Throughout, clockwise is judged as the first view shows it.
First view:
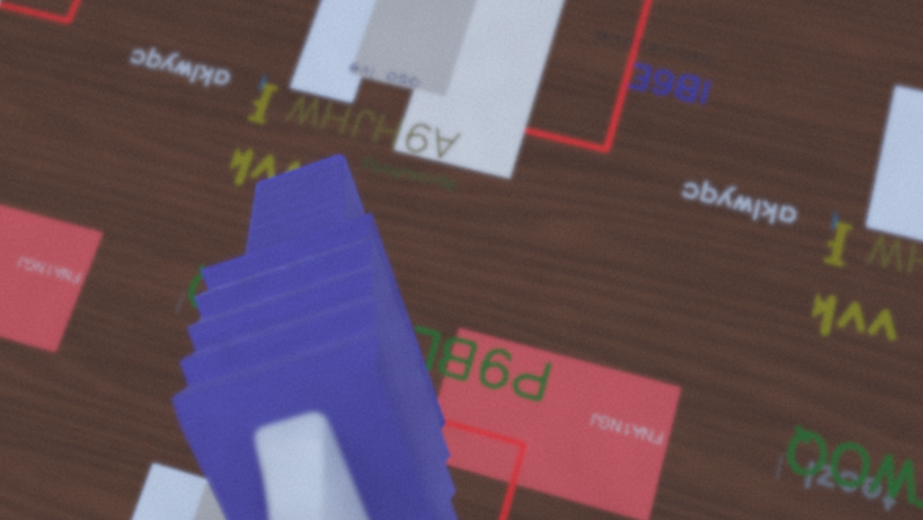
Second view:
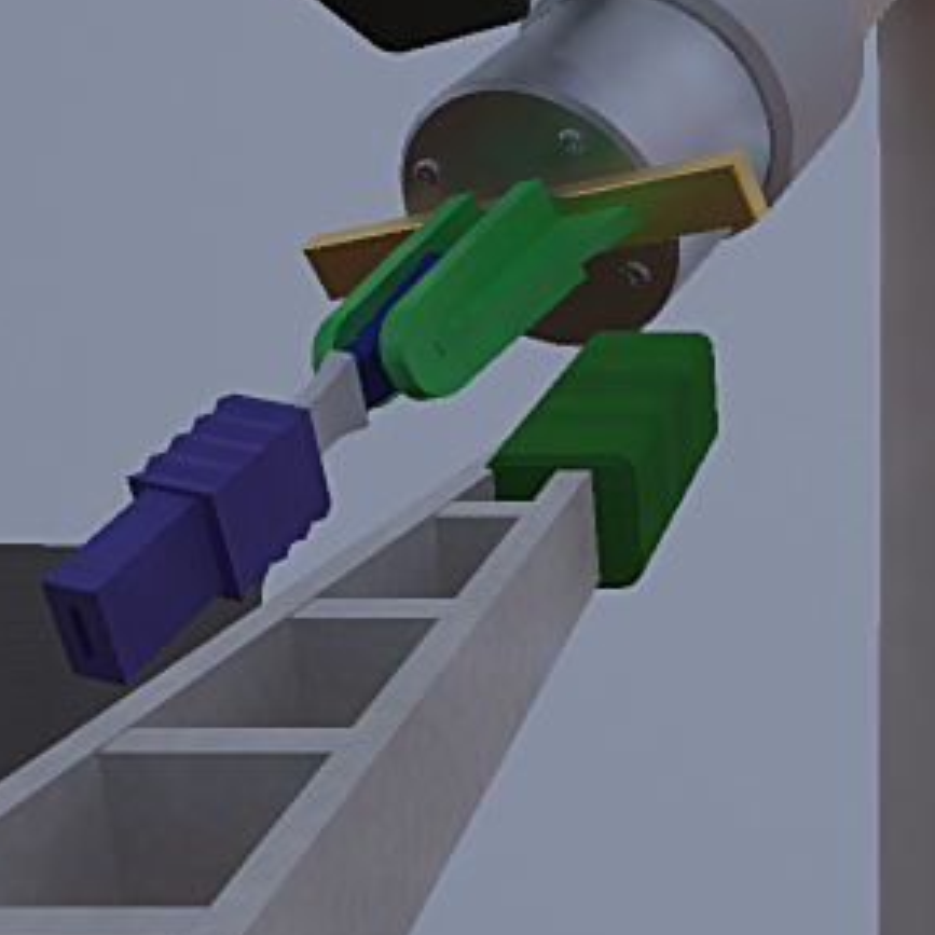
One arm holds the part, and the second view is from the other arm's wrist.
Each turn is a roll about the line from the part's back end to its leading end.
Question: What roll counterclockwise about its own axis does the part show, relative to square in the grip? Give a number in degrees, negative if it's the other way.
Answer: 19
